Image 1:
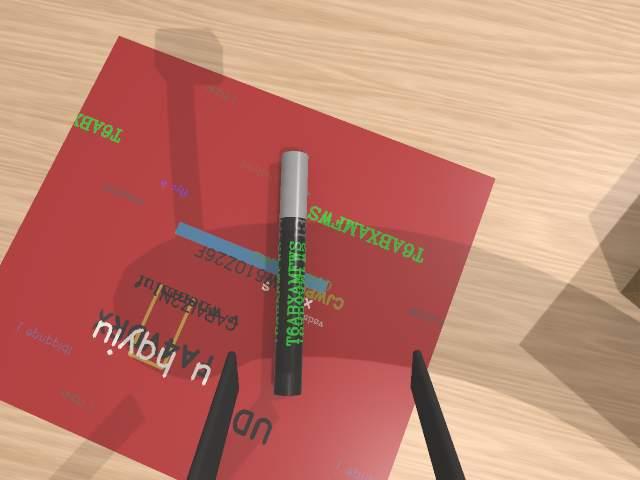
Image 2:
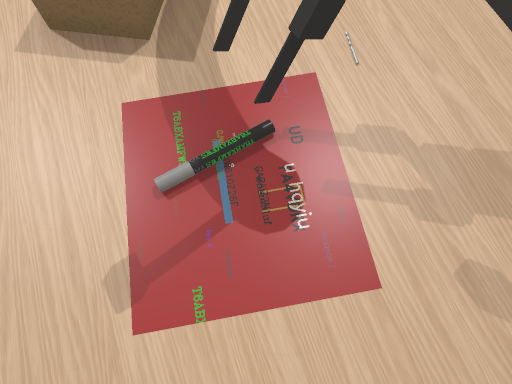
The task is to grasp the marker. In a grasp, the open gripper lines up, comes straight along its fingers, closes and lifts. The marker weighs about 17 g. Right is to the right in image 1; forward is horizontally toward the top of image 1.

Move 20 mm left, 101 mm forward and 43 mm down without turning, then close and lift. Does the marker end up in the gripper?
No.
